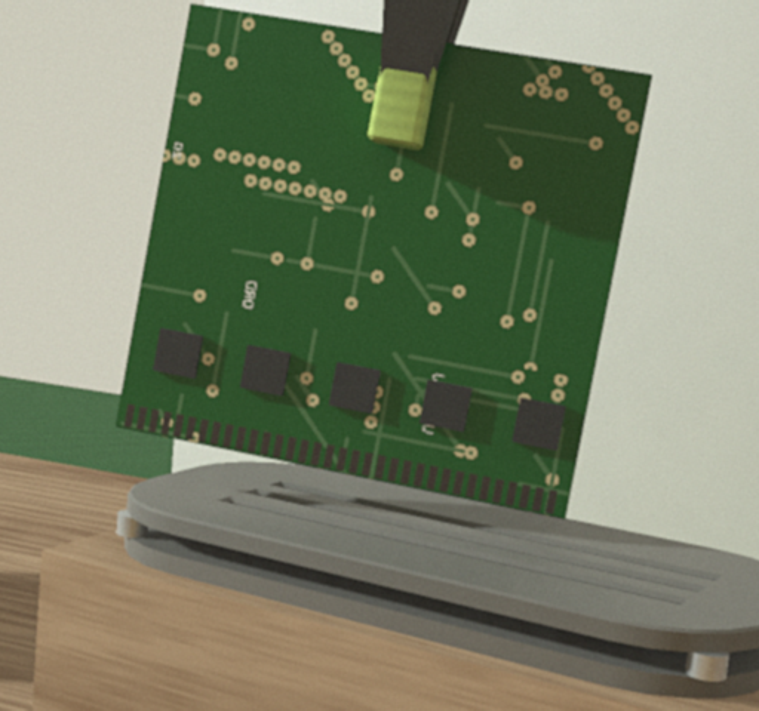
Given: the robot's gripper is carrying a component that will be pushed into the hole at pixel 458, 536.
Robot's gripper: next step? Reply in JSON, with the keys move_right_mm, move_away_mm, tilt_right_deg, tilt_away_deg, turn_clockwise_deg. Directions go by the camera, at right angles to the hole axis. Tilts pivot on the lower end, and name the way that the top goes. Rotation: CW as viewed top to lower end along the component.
{"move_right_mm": 19.3, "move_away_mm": -8.9, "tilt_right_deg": -5, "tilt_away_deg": -6, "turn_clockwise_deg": 20}
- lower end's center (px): (335, 471)
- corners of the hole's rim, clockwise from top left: (253, 493), (261, 490), (695, 585), (690, 589)
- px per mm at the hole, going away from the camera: 1.7
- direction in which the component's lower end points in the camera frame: [-0.18, 0.98, 0.06]
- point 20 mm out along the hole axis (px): (471, 402)
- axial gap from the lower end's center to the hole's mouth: 6 mm
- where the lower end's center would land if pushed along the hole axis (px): (331, 509)
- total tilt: 8°
